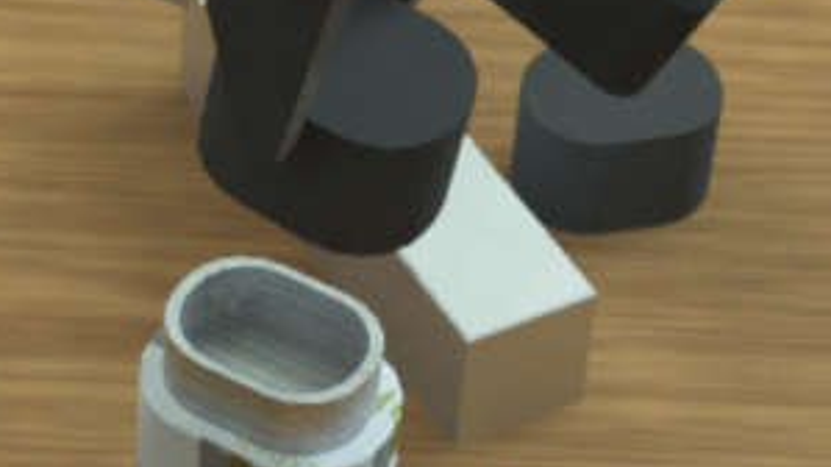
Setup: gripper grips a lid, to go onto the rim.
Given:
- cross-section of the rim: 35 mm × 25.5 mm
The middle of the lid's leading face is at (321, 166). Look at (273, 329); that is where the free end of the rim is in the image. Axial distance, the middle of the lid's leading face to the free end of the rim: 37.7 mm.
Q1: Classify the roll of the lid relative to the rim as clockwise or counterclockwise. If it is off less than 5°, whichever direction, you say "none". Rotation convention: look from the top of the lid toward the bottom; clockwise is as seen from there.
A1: none
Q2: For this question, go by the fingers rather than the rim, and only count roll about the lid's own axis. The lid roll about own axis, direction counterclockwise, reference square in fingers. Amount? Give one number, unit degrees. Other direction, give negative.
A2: 0
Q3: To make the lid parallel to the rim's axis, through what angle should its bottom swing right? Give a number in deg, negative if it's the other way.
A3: 6
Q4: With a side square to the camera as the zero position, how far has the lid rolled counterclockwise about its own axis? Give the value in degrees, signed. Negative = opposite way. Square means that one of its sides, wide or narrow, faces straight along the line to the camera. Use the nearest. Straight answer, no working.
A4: -20
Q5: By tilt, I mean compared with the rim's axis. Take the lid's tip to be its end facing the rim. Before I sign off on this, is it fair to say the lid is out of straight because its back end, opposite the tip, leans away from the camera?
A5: No
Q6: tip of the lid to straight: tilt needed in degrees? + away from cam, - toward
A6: -4°
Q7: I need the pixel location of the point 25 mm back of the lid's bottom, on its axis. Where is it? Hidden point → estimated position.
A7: (349, 55)
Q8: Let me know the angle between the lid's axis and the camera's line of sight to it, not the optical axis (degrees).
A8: 42°
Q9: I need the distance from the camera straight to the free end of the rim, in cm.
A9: 65.1 cm
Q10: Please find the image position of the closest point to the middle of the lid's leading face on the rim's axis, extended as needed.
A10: (285, 158)
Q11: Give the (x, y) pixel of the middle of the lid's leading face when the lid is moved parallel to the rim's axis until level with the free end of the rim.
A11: (308, 336)
